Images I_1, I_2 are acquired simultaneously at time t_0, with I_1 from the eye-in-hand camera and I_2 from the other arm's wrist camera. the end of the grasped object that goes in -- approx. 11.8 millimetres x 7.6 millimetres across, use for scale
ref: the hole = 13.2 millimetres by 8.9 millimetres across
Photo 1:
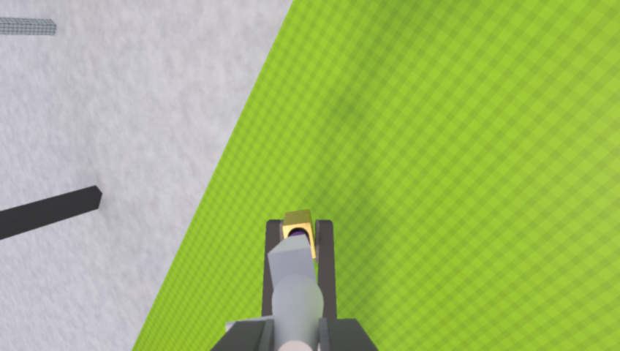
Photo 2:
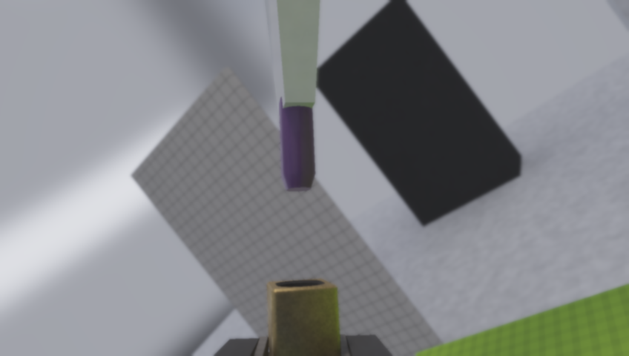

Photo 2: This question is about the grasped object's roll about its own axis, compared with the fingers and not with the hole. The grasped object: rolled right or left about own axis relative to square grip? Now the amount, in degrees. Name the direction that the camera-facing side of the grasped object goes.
8° right

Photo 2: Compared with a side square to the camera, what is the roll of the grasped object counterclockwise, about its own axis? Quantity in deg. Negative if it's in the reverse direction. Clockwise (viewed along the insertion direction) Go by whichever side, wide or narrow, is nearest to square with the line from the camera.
7

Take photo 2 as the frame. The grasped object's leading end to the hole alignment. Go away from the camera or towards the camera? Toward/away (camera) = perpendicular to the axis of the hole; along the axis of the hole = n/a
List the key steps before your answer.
Photo 2: tip at (298, 189), hole at (299, 283)
Photo 1: tip at (299, 244), hole at (299, 242)
Let g be the gap along the axis, d the offset away from photo 2's camera, and s the offset to the right in photo 2
s ≈ 0.7 mm
In photo 2 it looks 21.0 mm out along the axis: 1.0 g + 0.1 d = 21.0
In photo 1 it looks 0.6 mm out along the axis: 0.28 g - 0.96 d - 0.08 s = 0.6
Solving: g = 20.5 mm, d = 5.3 mm
So: Towards

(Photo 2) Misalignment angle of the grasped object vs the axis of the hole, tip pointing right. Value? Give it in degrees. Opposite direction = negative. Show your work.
Tip at (298, 189)
30 mm back along its center line: (294, 66)
If it were straight, that would be at (293, 66)
The difference has a component of 0.6 px right
At about 4.15 px/mm, that's 0.6 / 4.15 = 0.1 mm
Its tail end leans asin(0.1 / 30) = 0° that way
So: 0

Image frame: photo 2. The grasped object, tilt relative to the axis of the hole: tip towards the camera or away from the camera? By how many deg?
0°

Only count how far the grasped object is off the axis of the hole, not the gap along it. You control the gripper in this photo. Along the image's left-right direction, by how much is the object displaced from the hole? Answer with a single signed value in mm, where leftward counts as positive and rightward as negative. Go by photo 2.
-0.7 mm

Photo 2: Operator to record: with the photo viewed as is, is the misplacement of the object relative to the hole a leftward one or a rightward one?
Rightward
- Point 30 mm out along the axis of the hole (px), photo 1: (297, 264)
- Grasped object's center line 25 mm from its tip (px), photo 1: (299, 264)
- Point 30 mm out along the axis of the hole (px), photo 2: (293, 145)
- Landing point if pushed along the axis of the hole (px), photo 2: (302, 280)
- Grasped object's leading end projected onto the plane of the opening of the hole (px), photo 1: (300, 230)
